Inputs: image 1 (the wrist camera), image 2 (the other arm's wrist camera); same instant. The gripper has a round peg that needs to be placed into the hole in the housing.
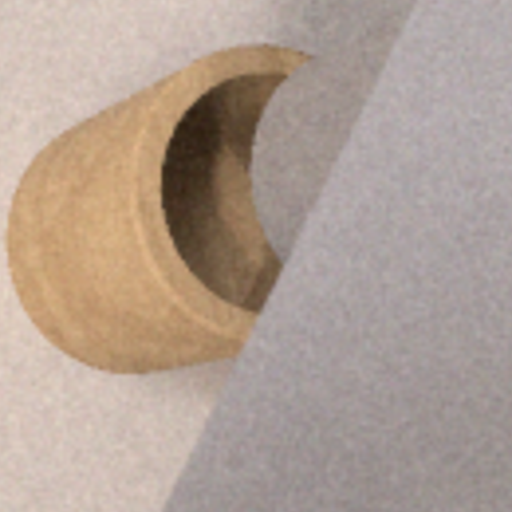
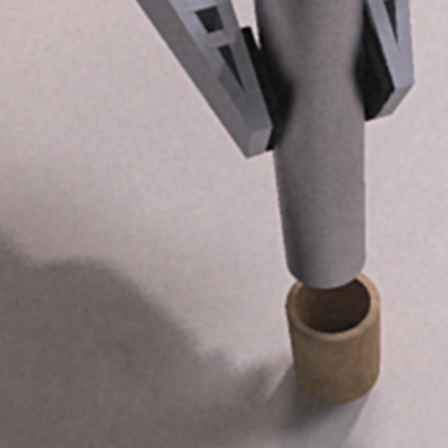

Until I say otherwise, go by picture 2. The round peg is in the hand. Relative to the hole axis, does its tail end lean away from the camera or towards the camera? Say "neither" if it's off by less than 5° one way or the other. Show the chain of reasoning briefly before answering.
If it were straight, the round peg would be seen about 39° from end-on
It's seen about 42° from end-on
Its tail end leans 42 - 39 = 3° away from the camera, so its tip points towards the camera
=> neither
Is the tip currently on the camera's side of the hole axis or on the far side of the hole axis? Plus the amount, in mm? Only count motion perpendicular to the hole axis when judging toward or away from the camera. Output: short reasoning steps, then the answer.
Picture 2: tip at (325, 257), hole at (332, 302)
Picture 1: tip at (374, 176), hole at (274, 191)
Let g be the gap along the axis, d the offset away from picture 2's camera, and s the offset to the right in picture 2
s ≈ -0.8 mm
In picture 2 it looks 10.3 mm out along the axis: 0.59 g + 0.81 d = 10.3
In picture 1 it looks 6.8 mm out along the axis: 0.46 g - 0.78 d - 0.43 s = 6.8
Solving: g = 15.9 mm, d = 1.1 mm
=> far side, 1.1 mm
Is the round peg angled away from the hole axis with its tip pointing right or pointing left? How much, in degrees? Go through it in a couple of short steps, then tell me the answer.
Tip at (325, 257)
50 mm back along its center line: (313, 73)
If it were straight, that would be at (312, 81)
The difference has a component of 1.4 px right
At about 5.52 px/mm, that's 1.4 / 5.52 = 0.3 mm
Its tail end leans asin(0.3 / 50) = 0° that way
=> 0°
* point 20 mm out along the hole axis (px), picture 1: (403, 146)
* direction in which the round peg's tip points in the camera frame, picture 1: [-0.47, 0.23, 0.86]
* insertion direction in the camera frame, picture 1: [-0.49, 0.26, 0.83]
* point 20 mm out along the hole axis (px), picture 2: (328, 249)
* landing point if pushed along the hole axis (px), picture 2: (328, 298)
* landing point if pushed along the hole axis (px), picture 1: (273, 209)
